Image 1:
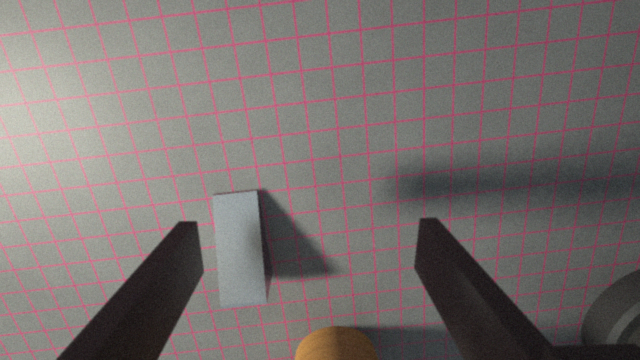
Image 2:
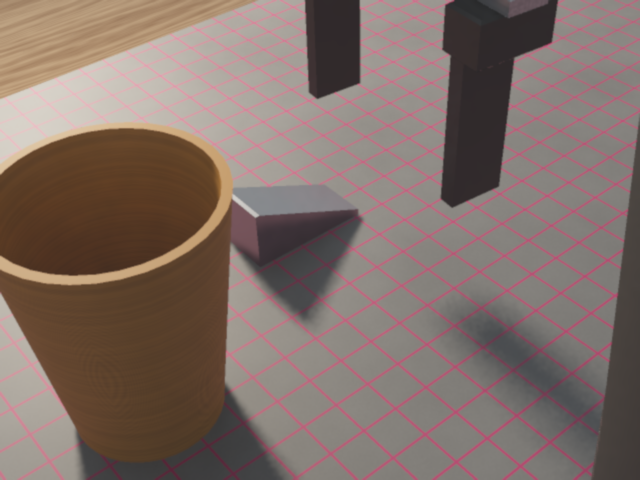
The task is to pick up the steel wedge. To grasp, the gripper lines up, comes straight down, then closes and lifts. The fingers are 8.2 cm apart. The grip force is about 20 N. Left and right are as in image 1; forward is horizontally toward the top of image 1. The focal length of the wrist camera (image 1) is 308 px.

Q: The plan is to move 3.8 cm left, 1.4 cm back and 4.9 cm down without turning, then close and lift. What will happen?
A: It's held firmly, and lifts cleanly.
